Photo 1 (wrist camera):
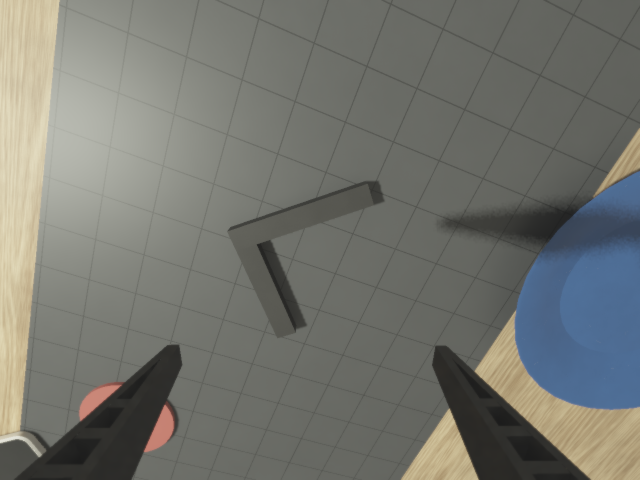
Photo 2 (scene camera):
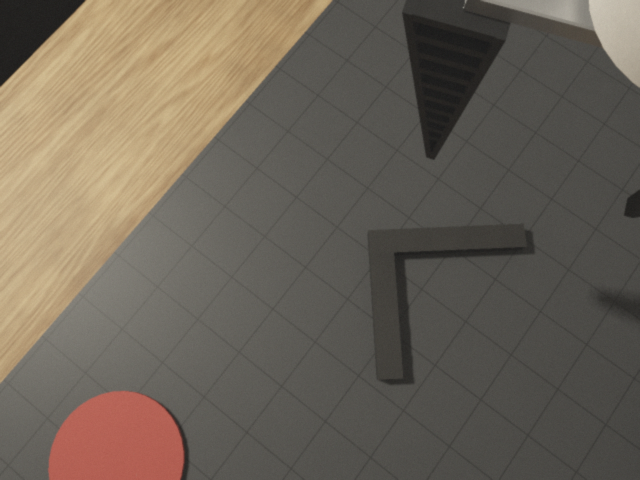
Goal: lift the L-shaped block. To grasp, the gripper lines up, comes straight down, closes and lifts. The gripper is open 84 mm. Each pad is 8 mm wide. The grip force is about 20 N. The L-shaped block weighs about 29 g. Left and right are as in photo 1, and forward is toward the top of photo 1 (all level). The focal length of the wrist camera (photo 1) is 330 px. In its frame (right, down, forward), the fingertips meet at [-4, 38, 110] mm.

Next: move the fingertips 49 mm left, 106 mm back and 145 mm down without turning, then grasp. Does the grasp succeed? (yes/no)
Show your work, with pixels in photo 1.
Open fingertips: [204, 341] and [303, 341]
Their height above the table: 5 mm
Way in: clear.
Between the pads: nothing. They close 3 mm to the side of it.
Answer: no
